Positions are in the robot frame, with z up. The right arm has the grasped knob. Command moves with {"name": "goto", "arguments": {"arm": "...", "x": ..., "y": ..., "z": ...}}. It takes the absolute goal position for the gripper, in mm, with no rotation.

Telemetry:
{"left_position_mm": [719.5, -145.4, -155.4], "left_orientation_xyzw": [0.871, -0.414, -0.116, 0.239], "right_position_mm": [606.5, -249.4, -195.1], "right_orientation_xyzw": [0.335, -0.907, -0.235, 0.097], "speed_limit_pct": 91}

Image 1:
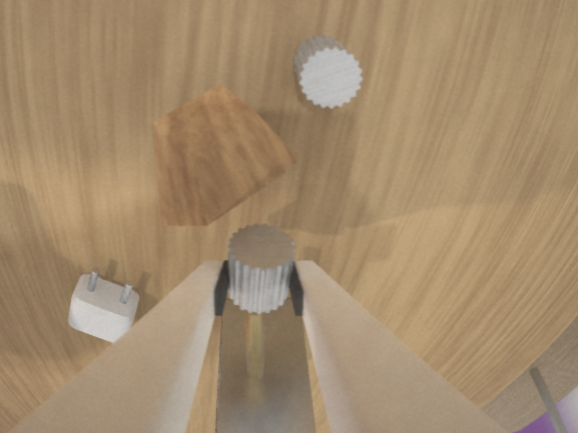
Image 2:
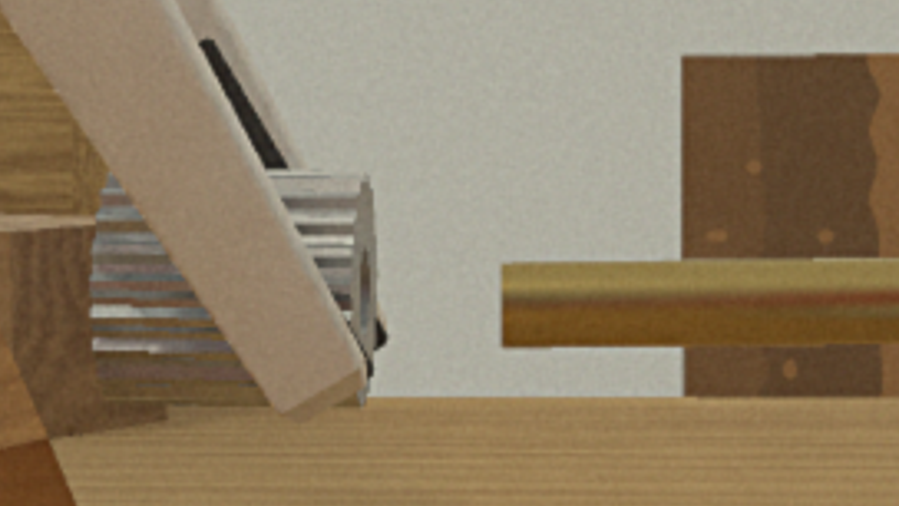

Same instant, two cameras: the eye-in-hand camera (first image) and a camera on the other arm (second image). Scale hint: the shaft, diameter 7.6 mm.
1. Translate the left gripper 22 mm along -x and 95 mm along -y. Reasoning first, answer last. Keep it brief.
Now at [719.5, -145.4, -155.4]
Move by [-22.0, -95.0, 0.0]
x: 719.5 - 22.0 = 697.5
y: -145.4 - 95.0 = -240.4
z: -155.4 + 0.0 = -155.4
Final answer: {"name": "goto", "arguments": {"arm": "left", "x": 697.5, "y": -240.4, "z": -155.4}}
